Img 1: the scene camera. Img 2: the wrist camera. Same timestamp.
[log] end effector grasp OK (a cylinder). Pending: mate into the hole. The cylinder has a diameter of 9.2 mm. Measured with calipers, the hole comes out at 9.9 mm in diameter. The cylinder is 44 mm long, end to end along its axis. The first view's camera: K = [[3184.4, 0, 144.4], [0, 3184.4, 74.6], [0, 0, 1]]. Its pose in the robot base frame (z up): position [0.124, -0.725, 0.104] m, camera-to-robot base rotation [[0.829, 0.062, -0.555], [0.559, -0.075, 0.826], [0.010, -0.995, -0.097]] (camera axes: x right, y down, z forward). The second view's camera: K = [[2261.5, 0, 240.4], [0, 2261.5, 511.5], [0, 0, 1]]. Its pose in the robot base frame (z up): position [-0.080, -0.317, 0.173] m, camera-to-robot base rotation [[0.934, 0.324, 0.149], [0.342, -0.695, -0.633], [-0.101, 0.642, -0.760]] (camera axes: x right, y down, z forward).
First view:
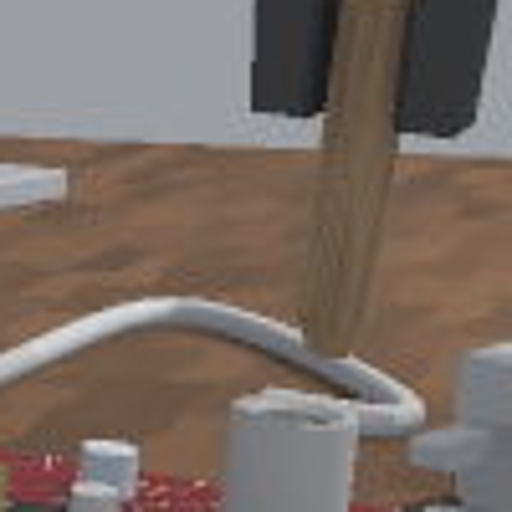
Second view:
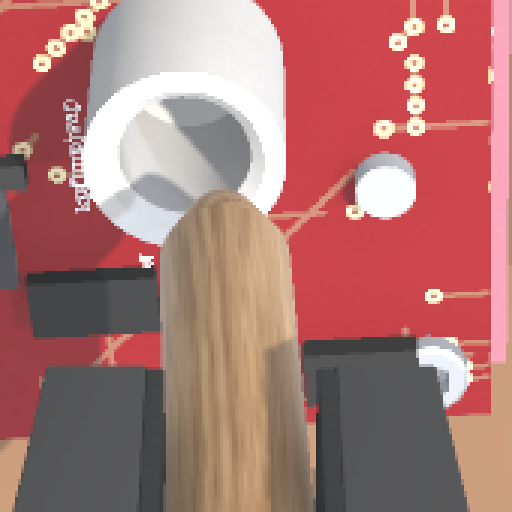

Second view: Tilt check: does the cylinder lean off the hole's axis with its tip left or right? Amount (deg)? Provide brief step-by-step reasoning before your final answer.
Tip at [222, 218]
30 mm back along its center line: [237, 479]
If it were straight, that would be at [219, 480]
The difference has a component of 18.2 px right
At about 16.17 px/mm, that's 18.2 / 16.17 = 1.1 mm
Its tail end leans asin(1.1 / 30) = 2° that way, so its tip points left
So: left, 2°
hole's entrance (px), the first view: [295, 411]
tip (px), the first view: [326, 354]
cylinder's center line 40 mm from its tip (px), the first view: [379, 19]
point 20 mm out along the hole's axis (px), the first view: [315, 245]
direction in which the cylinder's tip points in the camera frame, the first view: [-0.15, 0.98, 0.12]
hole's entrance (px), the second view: [184, 162]
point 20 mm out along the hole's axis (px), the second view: [179, 317]
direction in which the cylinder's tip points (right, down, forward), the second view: [-0.04, -0.64, 0.77]
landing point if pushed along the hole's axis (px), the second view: [222, 164]
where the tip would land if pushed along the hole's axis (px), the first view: [318, 415]
